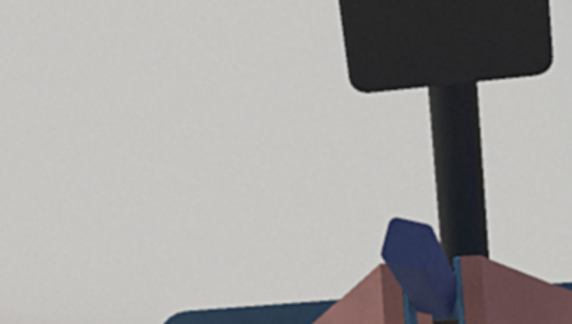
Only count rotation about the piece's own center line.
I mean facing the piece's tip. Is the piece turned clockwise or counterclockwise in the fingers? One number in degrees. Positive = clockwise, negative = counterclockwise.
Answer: +18
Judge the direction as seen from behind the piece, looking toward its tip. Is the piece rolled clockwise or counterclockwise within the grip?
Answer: Counterclockwise
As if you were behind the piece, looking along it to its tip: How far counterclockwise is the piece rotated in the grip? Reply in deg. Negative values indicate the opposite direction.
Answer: +18
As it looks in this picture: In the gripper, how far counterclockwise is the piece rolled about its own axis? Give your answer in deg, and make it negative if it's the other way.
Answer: -18
